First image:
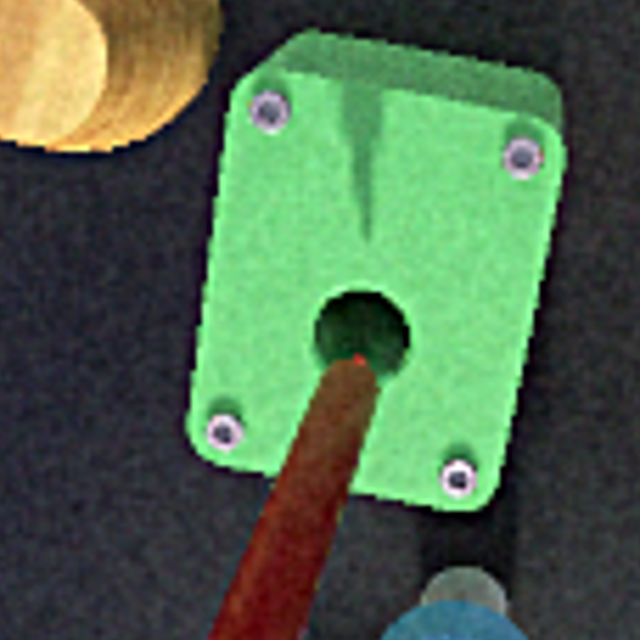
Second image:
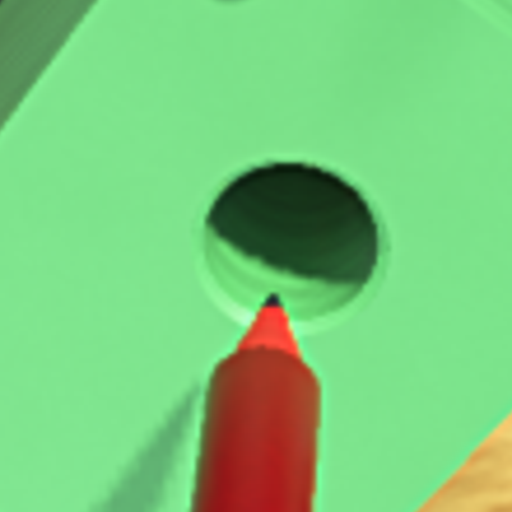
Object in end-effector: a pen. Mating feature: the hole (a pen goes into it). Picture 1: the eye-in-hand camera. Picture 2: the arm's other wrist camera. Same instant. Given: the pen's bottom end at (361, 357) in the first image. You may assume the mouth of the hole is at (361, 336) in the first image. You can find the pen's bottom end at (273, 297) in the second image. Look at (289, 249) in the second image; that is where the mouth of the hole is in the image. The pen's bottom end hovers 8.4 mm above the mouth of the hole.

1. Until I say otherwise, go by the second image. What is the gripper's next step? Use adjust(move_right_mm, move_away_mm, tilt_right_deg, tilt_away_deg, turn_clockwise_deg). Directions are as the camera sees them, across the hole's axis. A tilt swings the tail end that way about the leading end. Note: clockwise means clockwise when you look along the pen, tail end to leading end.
adjust(0.8, 0.6, 0, 0, 0)
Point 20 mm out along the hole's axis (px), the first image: (343, 382)
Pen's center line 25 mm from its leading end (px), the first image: (337, 421)
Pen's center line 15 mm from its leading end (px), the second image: (262, 408)
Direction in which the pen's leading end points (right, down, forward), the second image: [0.06, -0.64, 0.77]
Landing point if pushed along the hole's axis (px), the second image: (280, 240)
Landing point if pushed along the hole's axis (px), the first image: (367, 338)
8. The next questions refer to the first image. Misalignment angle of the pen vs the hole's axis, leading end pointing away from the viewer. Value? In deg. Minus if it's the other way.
0
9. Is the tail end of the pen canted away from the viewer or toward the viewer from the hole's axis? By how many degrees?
0°
